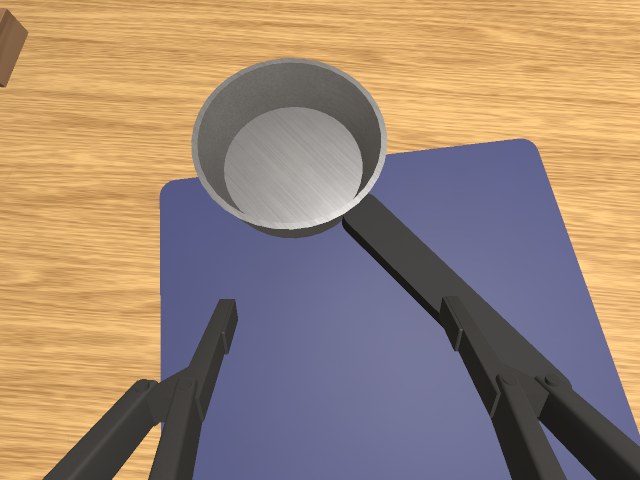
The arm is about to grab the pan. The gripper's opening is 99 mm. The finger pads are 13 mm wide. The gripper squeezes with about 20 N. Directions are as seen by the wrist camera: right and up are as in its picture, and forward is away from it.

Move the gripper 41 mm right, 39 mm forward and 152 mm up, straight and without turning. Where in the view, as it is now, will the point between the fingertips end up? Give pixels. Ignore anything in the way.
(403, 40)

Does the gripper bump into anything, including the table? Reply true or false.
false

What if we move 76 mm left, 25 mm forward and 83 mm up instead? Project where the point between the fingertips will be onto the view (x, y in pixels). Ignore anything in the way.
(200, 150)

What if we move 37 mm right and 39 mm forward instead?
(397, 295)

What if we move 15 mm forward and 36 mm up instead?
(337, 235)

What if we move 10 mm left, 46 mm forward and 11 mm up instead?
(318, 275)

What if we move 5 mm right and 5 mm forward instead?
(347, 306)

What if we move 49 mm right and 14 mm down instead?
(440, 336)

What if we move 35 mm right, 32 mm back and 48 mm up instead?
(430, 202)

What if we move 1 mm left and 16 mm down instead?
(336, 340)
